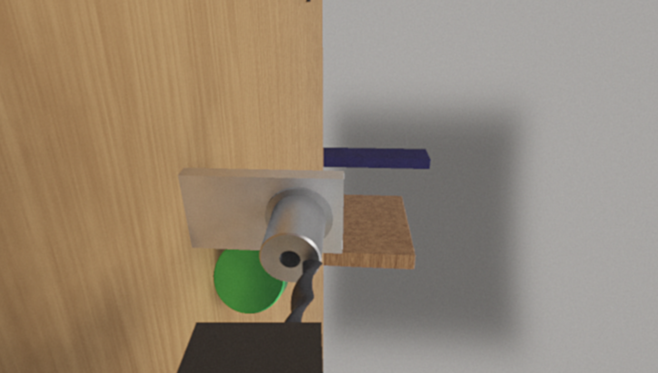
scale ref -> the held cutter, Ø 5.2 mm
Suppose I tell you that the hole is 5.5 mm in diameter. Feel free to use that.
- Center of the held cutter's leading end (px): [312, 263]
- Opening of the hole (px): [289, 259]
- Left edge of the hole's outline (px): [279, 257]
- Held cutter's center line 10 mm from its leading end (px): [304, 289]
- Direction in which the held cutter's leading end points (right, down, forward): [0.18, -0.48, 0.86]
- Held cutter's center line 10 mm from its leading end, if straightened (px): [308, 290]
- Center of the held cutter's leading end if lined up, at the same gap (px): [289, 262]
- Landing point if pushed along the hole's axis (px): [312, 259]

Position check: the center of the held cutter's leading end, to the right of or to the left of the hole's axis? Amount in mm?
5.7 mm right

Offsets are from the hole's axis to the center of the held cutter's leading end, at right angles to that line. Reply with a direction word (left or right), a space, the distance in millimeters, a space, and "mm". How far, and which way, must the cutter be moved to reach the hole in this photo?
left 5.7 mm

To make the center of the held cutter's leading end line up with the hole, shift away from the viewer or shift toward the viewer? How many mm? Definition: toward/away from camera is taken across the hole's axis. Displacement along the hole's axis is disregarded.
1.1 mm away

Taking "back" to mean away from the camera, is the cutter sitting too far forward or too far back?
too far forward

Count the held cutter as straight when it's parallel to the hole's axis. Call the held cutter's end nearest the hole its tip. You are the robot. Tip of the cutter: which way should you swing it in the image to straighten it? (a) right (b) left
b
